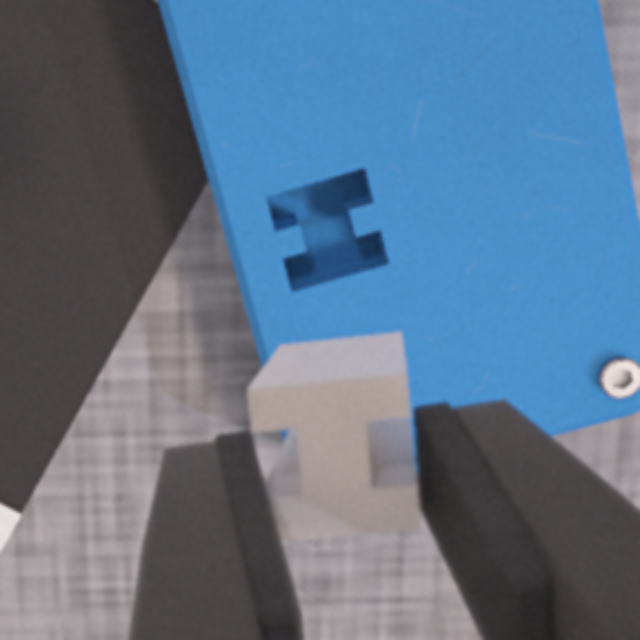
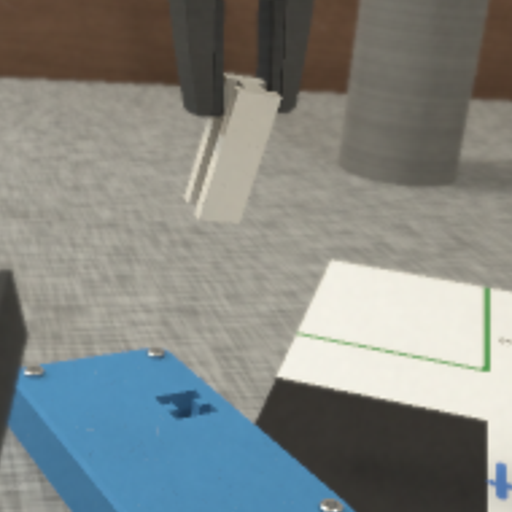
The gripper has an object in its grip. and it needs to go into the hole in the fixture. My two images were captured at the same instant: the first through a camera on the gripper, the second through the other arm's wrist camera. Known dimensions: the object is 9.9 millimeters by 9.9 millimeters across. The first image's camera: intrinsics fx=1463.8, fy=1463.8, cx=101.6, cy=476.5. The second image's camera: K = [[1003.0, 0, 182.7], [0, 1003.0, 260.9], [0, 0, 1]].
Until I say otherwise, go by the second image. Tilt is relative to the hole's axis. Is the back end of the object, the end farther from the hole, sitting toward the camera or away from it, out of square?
Toward the camera
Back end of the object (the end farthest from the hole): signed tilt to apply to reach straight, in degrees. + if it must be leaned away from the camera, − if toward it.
8°
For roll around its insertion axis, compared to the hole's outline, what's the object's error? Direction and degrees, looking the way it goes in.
Clockwise 9°
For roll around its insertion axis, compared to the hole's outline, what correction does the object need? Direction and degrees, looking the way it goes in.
Counterclockwise 9°
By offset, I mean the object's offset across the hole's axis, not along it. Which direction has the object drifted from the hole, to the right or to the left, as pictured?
It has drifted to the right.
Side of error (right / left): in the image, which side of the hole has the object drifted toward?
Right
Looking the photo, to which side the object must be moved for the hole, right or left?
Left
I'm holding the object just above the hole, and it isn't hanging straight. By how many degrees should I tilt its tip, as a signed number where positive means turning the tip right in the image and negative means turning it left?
11°
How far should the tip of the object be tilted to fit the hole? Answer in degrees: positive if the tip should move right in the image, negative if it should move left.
+11°
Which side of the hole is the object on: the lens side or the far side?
the far side
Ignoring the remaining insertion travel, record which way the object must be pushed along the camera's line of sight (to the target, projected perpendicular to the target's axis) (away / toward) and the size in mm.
Toward, 5.3 mm
